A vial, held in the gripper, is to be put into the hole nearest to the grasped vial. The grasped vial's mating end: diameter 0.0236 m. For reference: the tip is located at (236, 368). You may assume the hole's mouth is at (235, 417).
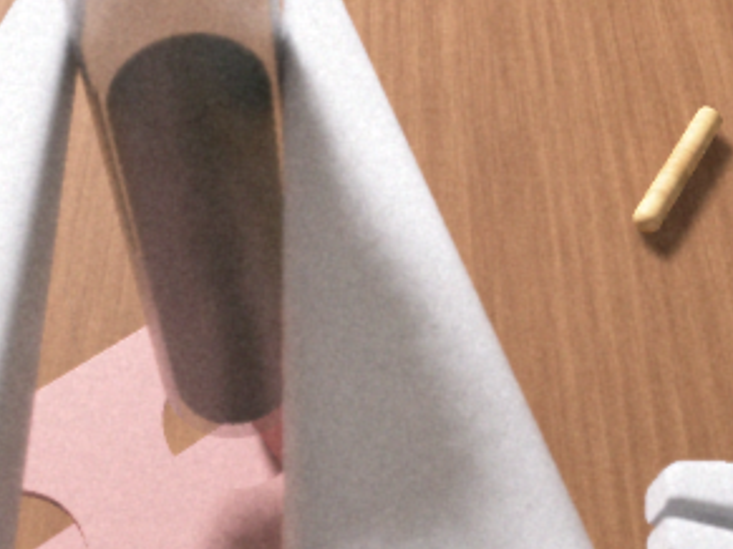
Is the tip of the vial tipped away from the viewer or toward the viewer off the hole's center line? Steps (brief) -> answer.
Tip at (236, 368)
50 mm back along its center line: (204, 186)
If it were straight, that would be at (245, 172)
The difference has a component of 14.9 px toward the viewer
At about 6.15 px/mm, that's 14.9 / 6.15 = 2.4 mm
Its rear end leans asin(2.4 / 50) = 3° that way, so its tip points away from the viewer
Answer: away

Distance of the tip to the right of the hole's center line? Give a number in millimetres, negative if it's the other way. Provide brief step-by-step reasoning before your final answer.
Tip at (236, 368), hole at (235, 417)
Gap along the axis ≈ 16.0 mm
Pushed straight in, it lands at (233, 418)
Its miss has a component of 1.5 px to the left
Scale that way ≈ 6.0 px/mm
Offset = 1.5 / 6.0 = 0.2 mm
Answer: -0.2

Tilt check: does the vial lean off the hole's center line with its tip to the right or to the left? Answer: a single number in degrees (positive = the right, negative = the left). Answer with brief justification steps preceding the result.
Tip at (236, 368)
50 mm back along its center line: (204, 186)
If it were straight, that would be at (245, 172)
The difference has a component of 39.8 px to the left
At about 7.62 px/mm, that's 39.8 / 7.62 = 5.2 mm
Its rear end leans asin(5.2 / 50) = 6° that way, so its tip points to the right
Answer: 6

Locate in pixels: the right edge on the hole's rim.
(307, 420)

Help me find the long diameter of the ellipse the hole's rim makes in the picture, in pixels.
145

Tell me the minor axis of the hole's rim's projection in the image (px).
136

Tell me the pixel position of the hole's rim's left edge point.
(162, 413)

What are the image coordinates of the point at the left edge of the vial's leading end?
(169, 368)

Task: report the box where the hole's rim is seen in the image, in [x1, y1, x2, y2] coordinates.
[162, 351, 307, 488]

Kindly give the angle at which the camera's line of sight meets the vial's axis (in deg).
27

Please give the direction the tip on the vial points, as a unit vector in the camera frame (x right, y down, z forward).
[0.07, 0.70, 0.71]
